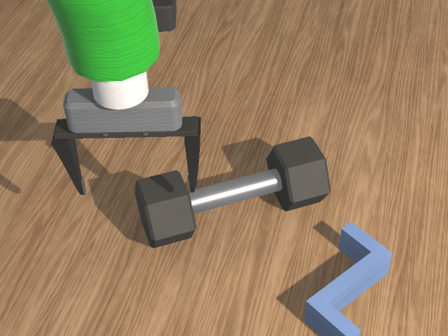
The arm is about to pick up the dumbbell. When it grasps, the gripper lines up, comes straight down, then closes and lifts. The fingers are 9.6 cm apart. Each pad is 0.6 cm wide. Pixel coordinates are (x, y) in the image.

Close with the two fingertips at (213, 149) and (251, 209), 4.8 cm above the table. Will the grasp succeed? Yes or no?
No
